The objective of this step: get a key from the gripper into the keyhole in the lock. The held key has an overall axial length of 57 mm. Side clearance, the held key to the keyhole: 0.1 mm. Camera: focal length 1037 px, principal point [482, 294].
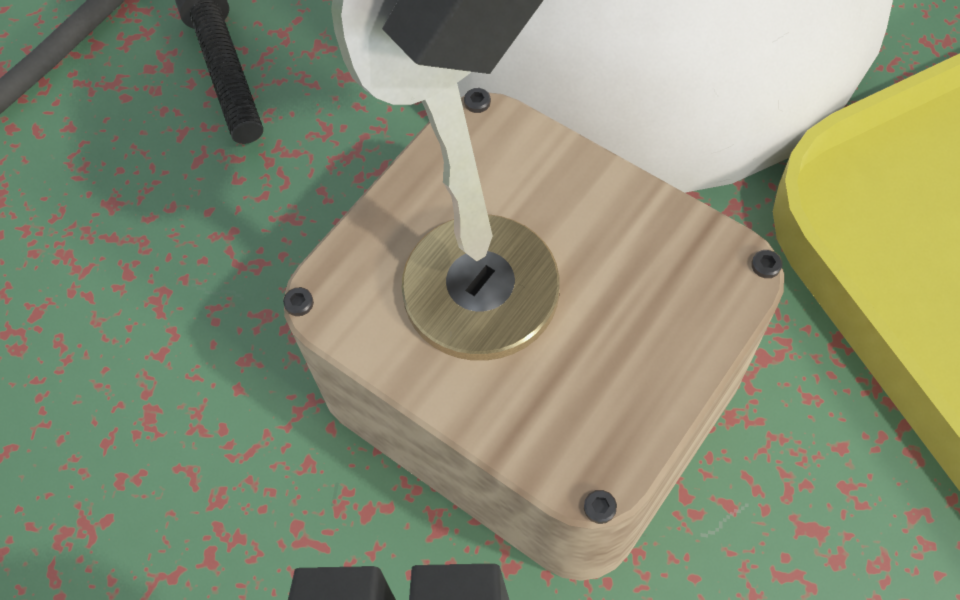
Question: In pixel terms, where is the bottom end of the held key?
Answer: [478, 256]
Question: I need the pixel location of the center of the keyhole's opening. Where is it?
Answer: [480, 280]
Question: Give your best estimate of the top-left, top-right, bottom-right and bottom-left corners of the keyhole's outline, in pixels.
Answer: [486, 264], [495, 270], [474, 296], [464, 290]
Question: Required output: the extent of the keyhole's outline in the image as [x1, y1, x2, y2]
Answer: [464, 264, 495, 296]
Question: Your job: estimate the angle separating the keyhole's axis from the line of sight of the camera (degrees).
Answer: 28°
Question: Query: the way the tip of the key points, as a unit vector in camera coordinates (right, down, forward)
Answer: [0.19, 0.73, 0.65]
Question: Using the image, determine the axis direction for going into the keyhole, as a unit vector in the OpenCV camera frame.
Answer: [0.04, 0.45, 0.89]
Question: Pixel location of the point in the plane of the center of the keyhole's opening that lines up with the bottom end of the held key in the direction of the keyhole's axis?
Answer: [480, 281]
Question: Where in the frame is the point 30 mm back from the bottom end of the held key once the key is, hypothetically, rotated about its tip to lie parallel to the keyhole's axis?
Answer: [468, 152]
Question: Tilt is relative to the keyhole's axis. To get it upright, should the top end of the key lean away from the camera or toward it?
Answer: toward
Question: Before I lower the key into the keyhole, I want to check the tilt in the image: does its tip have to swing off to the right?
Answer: No
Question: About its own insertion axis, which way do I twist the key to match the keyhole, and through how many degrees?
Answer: Counterclockwise, through 16 degrees.
